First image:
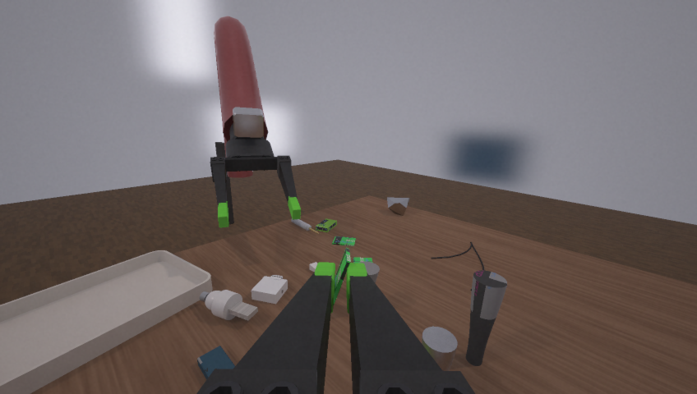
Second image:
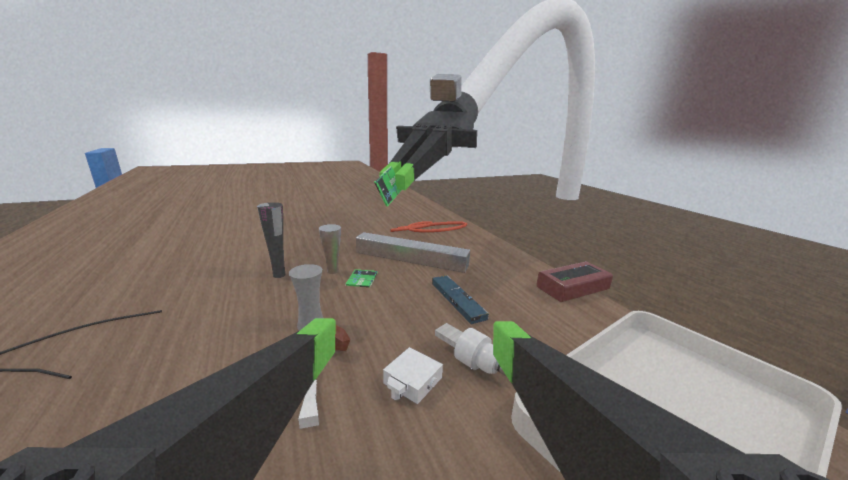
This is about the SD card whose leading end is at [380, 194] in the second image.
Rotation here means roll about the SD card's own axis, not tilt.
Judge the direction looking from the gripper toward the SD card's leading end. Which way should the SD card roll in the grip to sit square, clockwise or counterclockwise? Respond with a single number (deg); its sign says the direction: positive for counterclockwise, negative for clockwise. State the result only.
20
